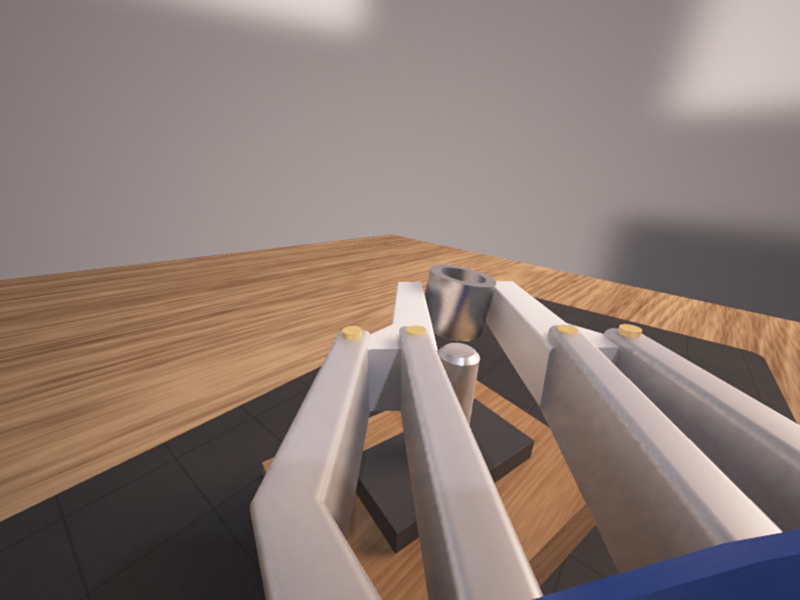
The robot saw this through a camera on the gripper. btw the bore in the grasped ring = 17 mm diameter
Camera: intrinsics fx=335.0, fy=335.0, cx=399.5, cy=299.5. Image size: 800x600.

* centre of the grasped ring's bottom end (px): (449, 325)
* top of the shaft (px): (459, 350)
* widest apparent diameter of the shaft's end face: 32 px
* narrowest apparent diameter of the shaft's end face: 15 px
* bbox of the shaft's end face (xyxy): [443, 342, 475, 358]
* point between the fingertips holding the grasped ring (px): (454, 302)
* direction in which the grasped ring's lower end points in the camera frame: [-0.18, 0.92, 0.35]
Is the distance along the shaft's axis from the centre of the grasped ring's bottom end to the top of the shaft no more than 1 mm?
no
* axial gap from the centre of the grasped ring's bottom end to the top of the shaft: 1.12 cm
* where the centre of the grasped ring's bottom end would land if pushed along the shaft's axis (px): (446, 351)
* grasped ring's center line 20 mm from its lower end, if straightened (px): (455, 275)
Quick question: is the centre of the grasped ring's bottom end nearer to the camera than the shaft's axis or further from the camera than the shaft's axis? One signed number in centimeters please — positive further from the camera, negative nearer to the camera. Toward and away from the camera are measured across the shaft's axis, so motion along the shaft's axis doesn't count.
-0.24
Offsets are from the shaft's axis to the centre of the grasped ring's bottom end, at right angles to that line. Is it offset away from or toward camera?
Toward
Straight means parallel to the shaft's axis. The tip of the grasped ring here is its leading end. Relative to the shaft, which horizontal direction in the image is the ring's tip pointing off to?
Left
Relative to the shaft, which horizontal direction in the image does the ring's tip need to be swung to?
Right
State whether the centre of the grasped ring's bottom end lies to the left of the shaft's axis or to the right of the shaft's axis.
left
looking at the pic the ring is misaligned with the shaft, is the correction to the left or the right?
to the right
